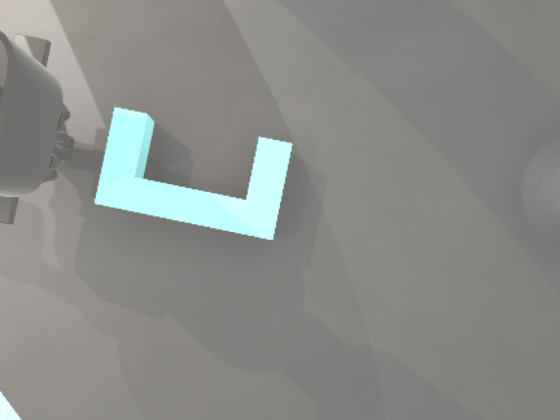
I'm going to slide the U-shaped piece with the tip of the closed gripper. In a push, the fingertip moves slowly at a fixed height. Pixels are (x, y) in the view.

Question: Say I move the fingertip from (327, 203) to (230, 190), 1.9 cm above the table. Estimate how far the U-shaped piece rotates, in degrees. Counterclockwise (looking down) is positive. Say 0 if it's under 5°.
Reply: 0
